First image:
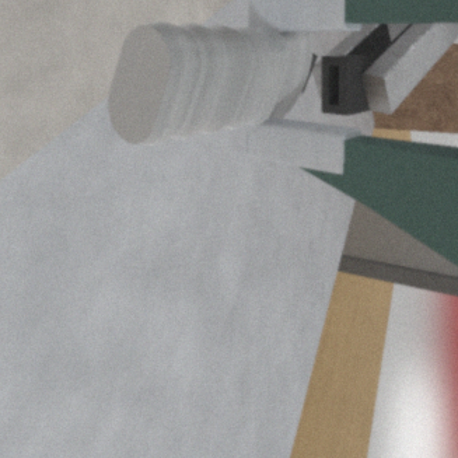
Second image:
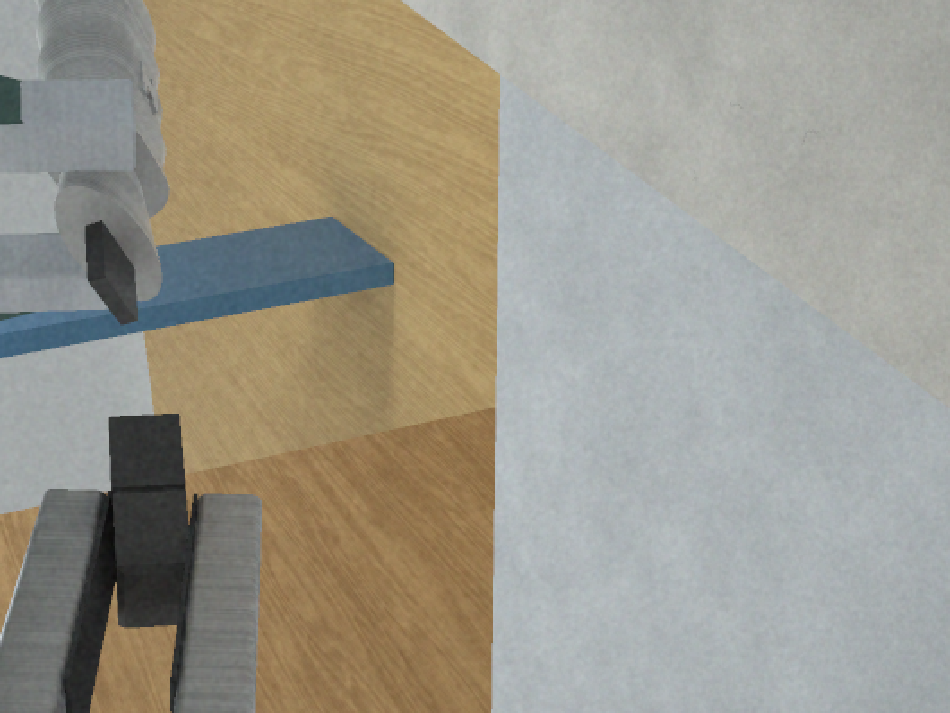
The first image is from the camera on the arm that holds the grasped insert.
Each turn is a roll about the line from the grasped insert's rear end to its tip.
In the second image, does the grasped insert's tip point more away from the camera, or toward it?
toward
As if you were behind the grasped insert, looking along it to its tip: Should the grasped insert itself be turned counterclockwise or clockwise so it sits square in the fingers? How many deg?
23° counterclockwise
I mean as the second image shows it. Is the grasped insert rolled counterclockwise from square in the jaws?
yes
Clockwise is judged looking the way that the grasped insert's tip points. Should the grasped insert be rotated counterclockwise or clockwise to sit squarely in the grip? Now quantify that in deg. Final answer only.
23° counterclockwise
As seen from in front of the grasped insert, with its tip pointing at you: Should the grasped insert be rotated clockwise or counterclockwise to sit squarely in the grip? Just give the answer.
clockwise
